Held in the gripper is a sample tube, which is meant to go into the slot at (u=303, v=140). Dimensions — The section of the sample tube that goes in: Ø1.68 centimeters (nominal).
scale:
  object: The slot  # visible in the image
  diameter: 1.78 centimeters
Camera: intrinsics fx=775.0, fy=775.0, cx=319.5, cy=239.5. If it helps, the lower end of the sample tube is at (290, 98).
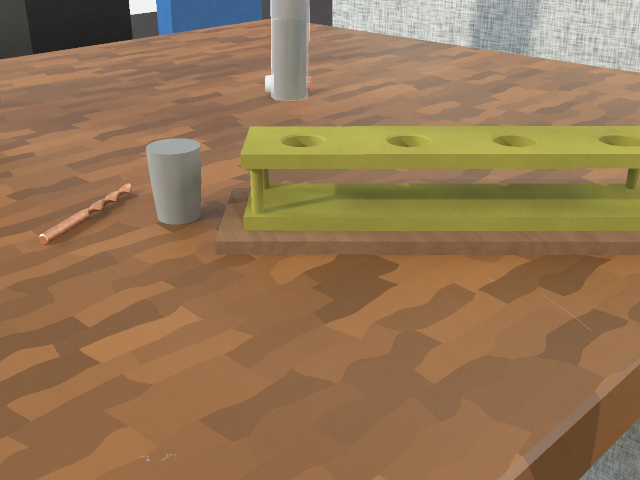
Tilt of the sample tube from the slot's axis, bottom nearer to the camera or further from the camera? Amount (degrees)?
1.0° further
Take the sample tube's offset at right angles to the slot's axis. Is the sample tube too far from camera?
Yes
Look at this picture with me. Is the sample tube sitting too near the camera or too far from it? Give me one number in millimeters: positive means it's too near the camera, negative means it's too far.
-32 mm
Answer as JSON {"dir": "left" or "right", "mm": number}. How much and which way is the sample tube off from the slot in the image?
{"dir": "left", "mm": 5}
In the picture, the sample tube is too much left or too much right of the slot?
Too much left
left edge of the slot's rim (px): (281, 140)
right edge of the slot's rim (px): (324, 139)
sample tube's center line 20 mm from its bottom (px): (290, 53)
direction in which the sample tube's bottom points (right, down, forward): [-0.02, 0.90, 0.43]
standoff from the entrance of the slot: 10 mm
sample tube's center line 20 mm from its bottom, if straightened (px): (289, 53)
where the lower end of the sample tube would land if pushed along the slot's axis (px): (290, 119)
